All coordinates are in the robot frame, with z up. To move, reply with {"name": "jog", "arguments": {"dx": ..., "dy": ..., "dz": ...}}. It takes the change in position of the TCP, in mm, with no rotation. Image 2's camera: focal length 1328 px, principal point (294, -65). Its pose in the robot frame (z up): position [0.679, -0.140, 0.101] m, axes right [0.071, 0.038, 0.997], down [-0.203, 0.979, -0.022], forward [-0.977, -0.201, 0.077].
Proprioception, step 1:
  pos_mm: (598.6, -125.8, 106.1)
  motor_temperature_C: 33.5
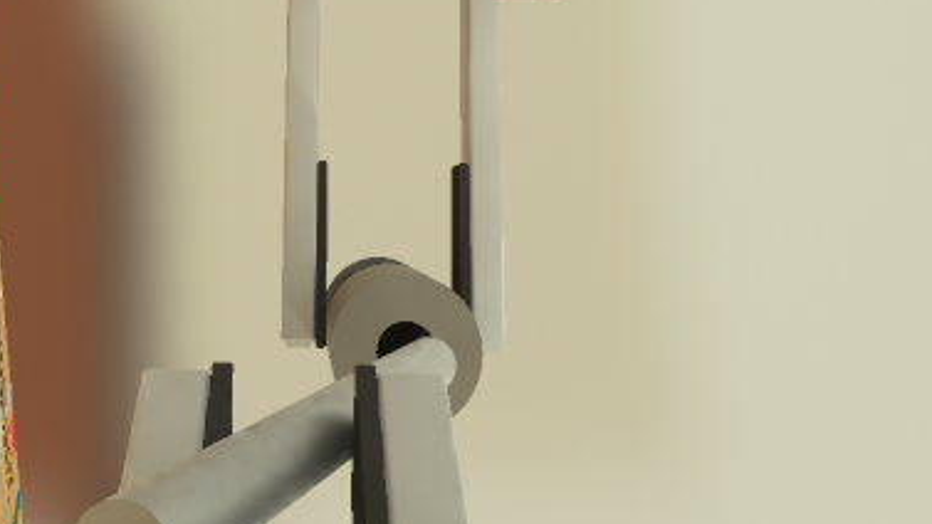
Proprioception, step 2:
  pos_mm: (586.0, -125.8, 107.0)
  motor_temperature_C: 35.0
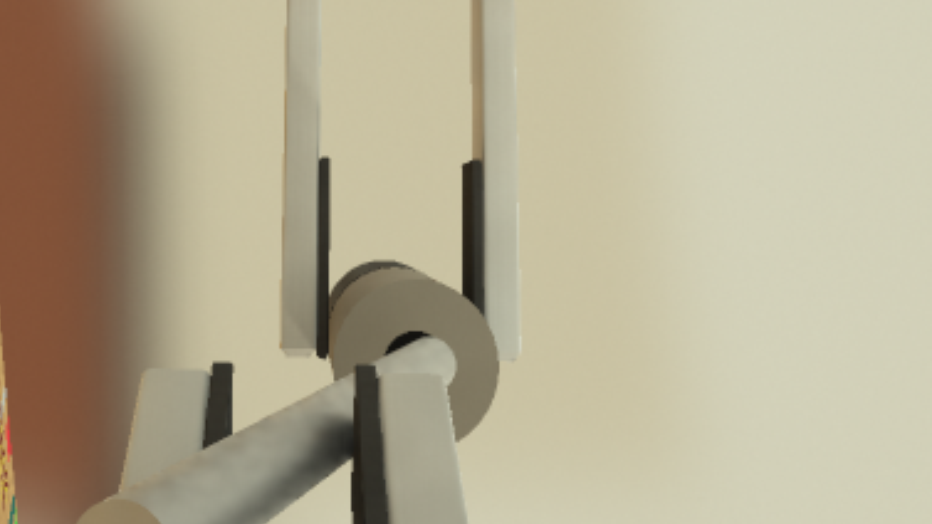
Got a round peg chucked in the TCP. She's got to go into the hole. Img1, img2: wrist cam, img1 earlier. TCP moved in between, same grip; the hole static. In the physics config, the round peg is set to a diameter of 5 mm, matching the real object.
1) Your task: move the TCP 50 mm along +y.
{"name": "jog", "arguments": {"dx": 0.0, "dy": 50.0, "dz": 0.0}}
